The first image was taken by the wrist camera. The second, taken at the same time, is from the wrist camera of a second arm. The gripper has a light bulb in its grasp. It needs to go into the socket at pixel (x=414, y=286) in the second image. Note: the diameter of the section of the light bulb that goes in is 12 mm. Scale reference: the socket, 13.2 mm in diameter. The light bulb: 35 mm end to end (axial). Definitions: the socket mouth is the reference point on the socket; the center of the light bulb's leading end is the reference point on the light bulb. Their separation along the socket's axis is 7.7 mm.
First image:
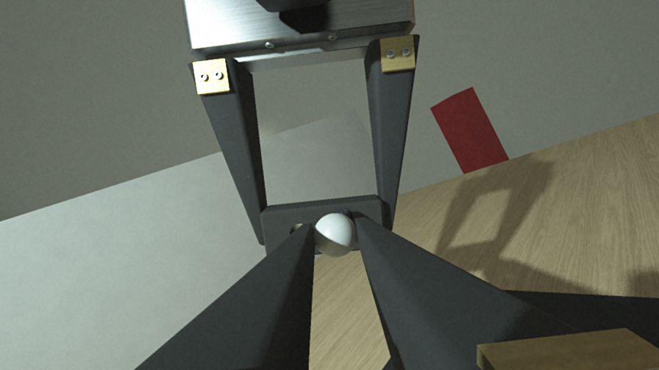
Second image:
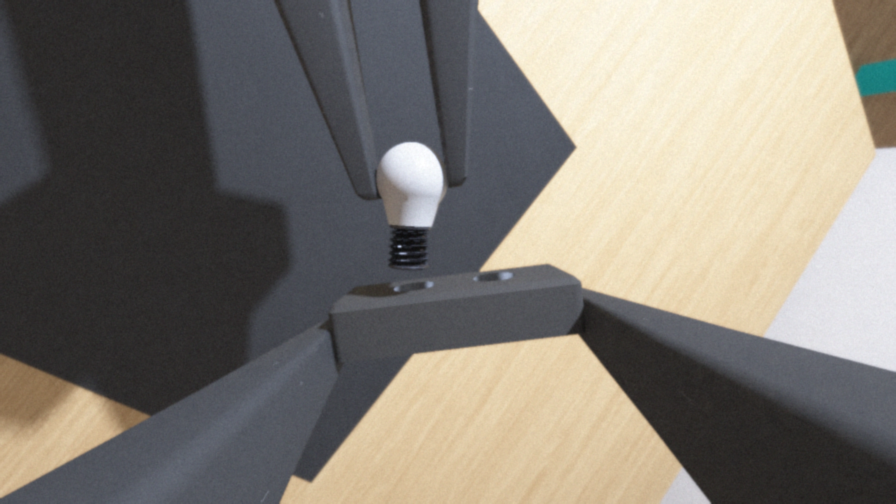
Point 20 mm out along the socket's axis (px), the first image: (345, 243)
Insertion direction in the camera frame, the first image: [0.02, -0.18, 0.98]
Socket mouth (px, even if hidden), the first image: (344, 230)
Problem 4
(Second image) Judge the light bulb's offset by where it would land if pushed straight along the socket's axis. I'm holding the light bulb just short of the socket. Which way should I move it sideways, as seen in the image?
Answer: Right.
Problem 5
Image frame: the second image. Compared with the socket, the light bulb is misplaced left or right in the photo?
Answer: Left
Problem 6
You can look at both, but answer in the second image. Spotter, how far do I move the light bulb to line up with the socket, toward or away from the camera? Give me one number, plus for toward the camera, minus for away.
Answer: -10 mm
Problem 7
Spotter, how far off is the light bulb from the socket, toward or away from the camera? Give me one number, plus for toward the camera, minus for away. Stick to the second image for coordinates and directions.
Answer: +10 mm
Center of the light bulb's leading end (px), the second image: (408, 267)
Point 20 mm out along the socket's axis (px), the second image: (406, 223)
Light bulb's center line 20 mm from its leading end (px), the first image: (337, 231)
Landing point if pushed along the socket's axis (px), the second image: (411, 293)
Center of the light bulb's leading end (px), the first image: (342, 217)
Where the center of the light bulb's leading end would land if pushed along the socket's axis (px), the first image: (342, 213)
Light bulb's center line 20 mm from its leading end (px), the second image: (411, 196)
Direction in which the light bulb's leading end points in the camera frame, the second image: [-0.06, 0.99, 0.10]
